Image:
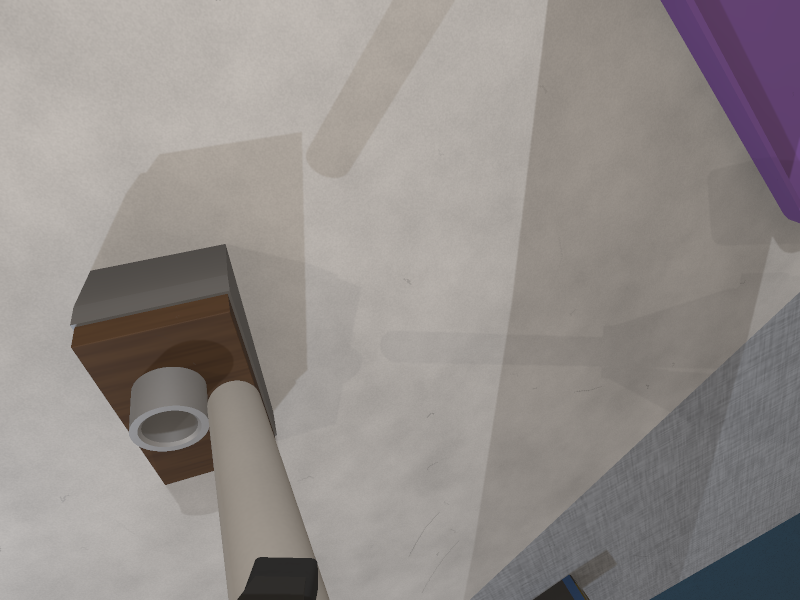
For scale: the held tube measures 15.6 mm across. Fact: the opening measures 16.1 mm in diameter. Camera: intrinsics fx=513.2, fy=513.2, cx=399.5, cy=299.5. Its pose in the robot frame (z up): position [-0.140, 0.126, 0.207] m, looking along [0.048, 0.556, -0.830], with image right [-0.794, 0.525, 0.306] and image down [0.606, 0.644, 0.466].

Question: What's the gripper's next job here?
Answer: Tilt the held tube's tail end 26° farther from the camera, pivoting on its leading end. Move the held tube 18.7 mm left and 12.5 mm farther from the camera. Then push it straight in.

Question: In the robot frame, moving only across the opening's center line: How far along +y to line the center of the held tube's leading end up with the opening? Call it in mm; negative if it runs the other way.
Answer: -3.1

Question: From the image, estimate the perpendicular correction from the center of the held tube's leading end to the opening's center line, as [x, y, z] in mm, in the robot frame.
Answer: [22.2, -3.1, -1.8]

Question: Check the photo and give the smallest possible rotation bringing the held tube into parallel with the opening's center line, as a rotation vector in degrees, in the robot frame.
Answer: [-19, 18, -1]
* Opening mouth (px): (170, 429)
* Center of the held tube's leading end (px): (234, 404)
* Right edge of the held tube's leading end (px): (261, 401)
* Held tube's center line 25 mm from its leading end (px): (244, 446)
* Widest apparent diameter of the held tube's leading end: 55 px
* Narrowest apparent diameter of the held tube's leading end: 46 px
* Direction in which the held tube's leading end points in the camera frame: [-0.38, -0.25, 0.89]
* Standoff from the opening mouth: 3.6 mm
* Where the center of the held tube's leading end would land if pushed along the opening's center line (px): (233, 395)
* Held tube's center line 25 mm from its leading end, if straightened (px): (243, 478)
